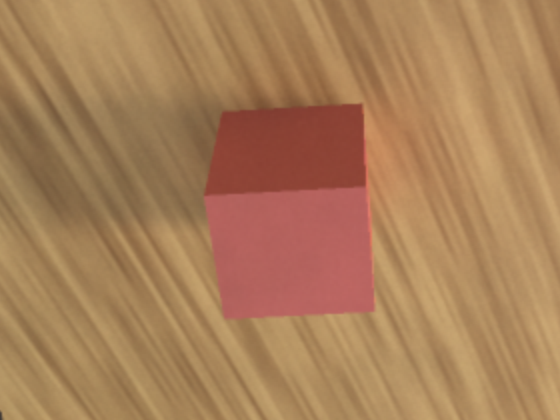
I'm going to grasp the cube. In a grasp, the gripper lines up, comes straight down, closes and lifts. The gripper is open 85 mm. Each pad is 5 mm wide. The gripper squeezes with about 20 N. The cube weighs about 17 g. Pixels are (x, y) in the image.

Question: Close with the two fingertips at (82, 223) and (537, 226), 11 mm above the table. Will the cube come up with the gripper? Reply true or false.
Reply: true
